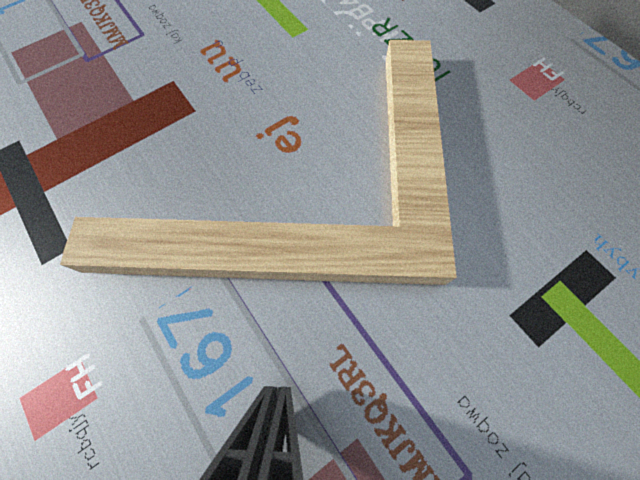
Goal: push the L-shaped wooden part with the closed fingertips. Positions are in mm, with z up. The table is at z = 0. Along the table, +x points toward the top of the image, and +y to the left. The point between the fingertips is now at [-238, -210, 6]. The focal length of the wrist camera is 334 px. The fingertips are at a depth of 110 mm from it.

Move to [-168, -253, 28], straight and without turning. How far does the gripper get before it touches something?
All the way
